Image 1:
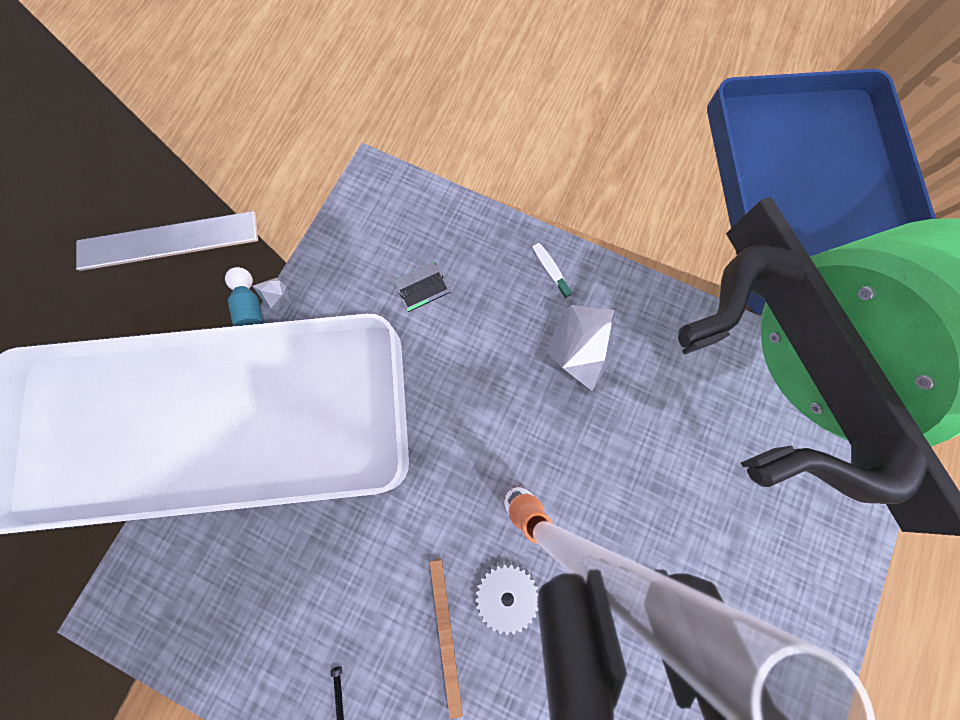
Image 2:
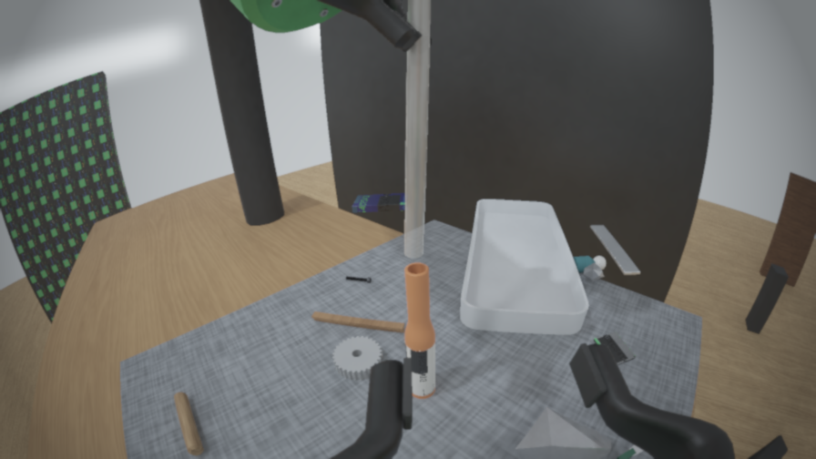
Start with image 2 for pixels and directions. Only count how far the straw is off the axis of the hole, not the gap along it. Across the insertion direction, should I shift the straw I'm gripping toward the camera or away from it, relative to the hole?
I should shift it away from the camera.
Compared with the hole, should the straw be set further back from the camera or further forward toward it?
Further back
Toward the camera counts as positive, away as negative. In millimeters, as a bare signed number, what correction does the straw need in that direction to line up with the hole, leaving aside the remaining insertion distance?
-0.9
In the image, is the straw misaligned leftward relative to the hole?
Yes
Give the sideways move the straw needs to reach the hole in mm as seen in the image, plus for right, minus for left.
+1.0 mm
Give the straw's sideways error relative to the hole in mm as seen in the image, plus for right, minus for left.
-1.0 mm
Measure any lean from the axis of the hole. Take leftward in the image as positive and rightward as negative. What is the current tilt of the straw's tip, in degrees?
4°
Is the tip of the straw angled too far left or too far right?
Too far left
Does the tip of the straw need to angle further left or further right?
Further right
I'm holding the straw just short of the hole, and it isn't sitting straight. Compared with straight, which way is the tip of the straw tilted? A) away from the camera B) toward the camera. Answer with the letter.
A
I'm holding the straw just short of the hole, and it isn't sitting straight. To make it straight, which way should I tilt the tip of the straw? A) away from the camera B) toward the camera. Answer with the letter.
B
